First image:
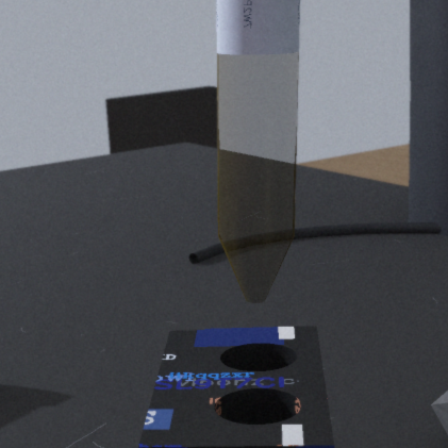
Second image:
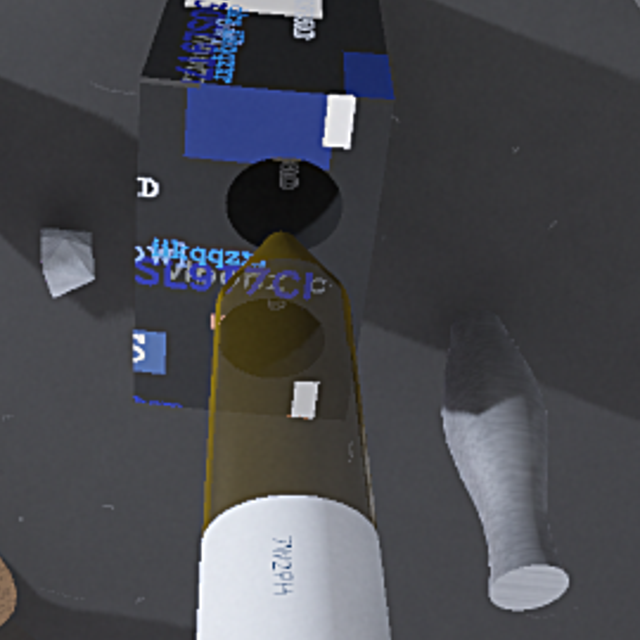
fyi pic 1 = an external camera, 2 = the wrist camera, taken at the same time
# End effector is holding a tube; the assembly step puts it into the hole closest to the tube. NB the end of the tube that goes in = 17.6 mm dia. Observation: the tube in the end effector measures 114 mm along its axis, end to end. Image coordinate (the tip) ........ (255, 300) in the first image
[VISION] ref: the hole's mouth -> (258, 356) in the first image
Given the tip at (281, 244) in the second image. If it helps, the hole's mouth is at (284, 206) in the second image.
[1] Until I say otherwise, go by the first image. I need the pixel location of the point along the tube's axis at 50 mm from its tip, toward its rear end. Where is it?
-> (257, 82)

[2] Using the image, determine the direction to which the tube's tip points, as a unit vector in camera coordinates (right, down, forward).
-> [0.02, 0.95, 0.32]

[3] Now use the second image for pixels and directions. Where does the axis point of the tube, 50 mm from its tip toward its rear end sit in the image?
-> (289, 504)

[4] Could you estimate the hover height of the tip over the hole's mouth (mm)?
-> 13 mm

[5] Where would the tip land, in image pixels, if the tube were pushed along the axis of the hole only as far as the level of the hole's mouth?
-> (283, 194)

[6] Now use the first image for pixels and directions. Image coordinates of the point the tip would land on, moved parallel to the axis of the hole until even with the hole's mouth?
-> (257, 353)

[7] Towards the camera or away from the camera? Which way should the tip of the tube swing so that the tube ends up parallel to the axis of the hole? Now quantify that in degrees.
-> 0°

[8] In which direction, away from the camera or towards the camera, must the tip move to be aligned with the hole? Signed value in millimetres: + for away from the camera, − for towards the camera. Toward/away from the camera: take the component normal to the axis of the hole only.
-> -2

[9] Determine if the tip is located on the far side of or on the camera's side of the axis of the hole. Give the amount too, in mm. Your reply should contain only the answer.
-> far side, 2 mm
